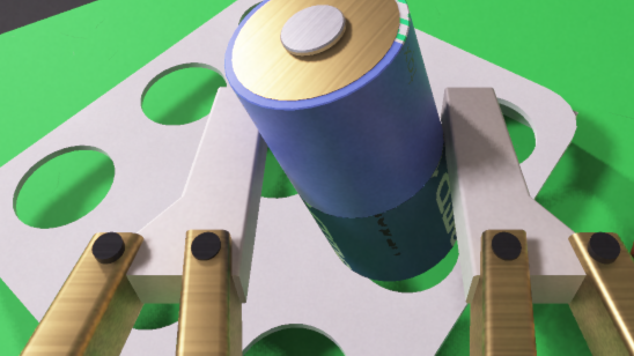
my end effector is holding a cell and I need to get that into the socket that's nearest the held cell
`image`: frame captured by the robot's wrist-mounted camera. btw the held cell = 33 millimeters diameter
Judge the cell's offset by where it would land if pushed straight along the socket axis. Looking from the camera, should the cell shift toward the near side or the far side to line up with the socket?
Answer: Far side

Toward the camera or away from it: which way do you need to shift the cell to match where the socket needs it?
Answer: Away

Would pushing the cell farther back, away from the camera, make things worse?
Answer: No

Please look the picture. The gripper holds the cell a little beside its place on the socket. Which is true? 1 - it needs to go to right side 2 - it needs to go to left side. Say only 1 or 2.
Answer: 1

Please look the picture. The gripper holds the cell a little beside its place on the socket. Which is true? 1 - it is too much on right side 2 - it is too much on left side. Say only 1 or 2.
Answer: 2

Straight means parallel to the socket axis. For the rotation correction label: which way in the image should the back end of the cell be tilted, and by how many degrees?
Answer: Right, 13°

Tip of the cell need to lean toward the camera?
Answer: Yes

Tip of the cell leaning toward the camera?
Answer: No
